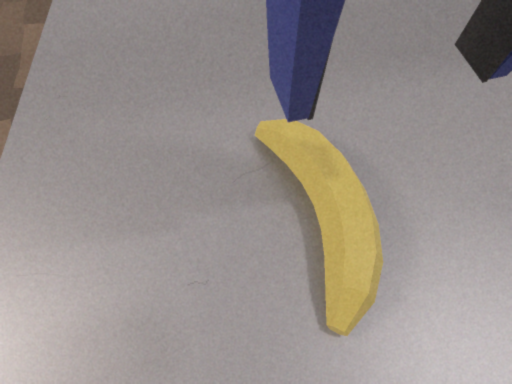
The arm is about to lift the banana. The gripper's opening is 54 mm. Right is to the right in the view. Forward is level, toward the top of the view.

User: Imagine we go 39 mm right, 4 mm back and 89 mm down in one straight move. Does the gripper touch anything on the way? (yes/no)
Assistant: yes
